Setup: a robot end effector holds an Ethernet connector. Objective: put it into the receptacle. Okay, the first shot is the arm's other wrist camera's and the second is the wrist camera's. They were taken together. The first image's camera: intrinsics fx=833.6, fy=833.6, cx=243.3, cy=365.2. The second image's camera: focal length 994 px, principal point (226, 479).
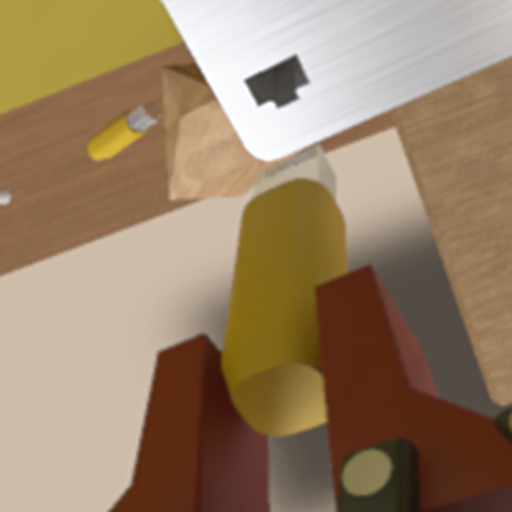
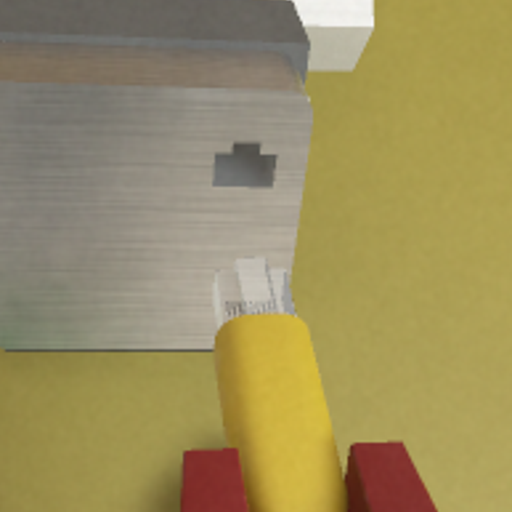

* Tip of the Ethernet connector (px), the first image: (295, 173)
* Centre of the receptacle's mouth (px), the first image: (276, 81)
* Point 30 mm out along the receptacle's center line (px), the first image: (277, 162)
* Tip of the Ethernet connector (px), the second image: (248, 283)
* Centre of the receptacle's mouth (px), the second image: (244, 170)
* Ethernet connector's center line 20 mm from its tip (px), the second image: (264, 367)
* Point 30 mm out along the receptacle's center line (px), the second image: (264, 256)
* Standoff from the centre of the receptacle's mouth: 37.3 mm
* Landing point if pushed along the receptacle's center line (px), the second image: (225, 173)
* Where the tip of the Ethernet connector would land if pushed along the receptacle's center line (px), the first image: (291, 70)
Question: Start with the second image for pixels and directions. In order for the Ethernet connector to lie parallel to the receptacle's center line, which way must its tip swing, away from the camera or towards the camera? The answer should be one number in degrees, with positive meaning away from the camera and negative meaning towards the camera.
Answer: 5
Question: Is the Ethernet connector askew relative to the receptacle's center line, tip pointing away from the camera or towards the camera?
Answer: Towards
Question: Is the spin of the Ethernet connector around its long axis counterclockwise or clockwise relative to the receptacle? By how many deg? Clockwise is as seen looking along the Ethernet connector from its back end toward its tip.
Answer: Counterclockwise, 2°
